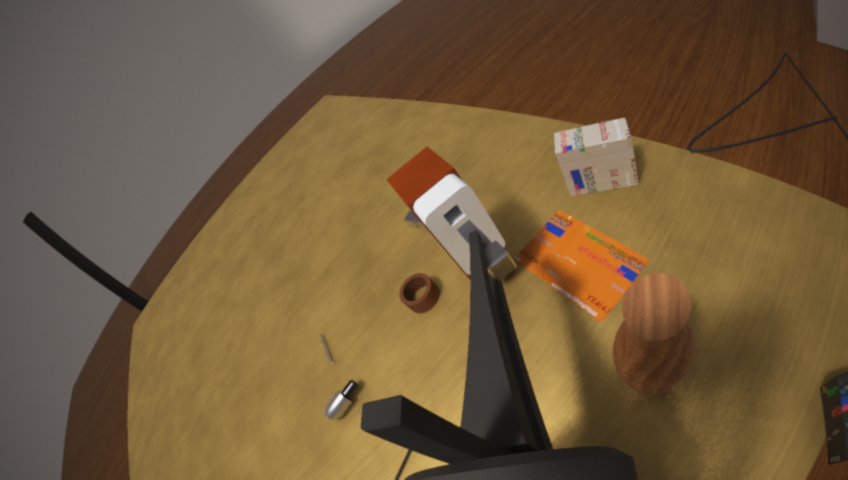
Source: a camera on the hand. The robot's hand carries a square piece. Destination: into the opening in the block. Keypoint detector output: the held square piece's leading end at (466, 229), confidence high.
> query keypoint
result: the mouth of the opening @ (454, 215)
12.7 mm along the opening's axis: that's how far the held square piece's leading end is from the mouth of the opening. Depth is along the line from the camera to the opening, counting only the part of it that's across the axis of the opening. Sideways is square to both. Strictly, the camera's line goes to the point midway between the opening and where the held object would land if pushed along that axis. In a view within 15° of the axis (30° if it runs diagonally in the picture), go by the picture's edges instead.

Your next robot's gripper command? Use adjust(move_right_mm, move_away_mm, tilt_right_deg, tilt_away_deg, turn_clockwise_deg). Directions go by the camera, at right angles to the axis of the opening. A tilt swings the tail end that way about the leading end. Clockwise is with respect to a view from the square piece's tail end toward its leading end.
adjust(0.5, -1.8, 0, 6, 0)
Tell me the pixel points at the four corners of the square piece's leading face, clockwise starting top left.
(456, 229), (469, 219), (476, 229), (464, 239)
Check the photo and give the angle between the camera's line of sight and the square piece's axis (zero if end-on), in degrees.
38°
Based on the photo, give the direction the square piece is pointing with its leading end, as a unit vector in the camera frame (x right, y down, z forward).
[-0.32, -0.47, 0.82]
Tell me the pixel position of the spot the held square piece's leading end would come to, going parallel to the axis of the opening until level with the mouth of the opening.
(455, 217)
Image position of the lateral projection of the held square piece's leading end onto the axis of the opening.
(465, 227)
